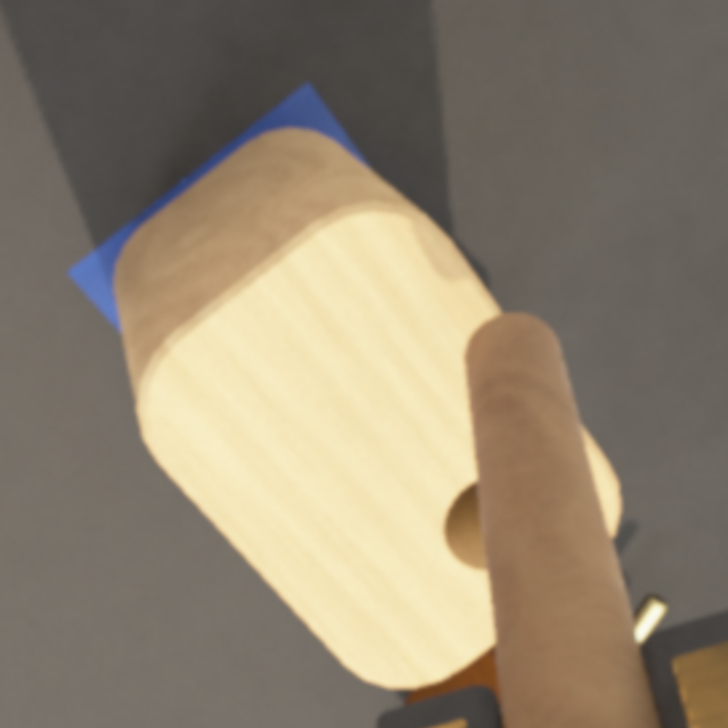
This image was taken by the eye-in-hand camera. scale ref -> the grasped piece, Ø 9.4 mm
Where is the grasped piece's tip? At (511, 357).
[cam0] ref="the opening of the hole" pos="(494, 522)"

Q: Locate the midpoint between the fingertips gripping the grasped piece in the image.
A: (581, 705)
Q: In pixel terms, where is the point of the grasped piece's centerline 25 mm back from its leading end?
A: (536, 485)
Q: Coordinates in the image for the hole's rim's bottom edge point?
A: (493, 570)
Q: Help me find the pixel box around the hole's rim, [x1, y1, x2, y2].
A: [443, 473, 545, 570]
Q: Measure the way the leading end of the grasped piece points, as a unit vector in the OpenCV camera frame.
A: [0.00, -0.47, 0.88]
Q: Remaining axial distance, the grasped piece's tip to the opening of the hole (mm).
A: 8.5 mm
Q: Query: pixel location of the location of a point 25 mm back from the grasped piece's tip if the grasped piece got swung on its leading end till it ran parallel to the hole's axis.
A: (611, 454)
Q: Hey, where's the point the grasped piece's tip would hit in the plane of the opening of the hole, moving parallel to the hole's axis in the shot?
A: (485, 331)
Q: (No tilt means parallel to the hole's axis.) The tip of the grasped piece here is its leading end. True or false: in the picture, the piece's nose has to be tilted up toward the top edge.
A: False
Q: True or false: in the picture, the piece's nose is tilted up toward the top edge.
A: True
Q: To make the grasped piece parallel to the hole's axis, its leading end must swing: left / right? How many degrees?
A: 13.9 degrees left
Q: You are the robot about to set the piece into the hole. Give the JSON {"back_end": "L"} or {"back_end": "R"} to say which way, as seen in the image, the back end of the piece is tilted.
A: {"back_end": "L"}
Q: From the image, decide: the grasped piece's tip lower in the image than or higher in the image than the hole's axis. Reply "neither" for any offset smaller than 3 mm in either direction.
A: Higher
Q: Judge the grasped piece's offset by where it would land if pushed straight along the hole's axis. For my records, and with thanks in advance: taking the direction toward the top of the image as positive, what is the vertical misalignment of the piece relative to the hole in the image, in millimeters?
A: +22.0 mm
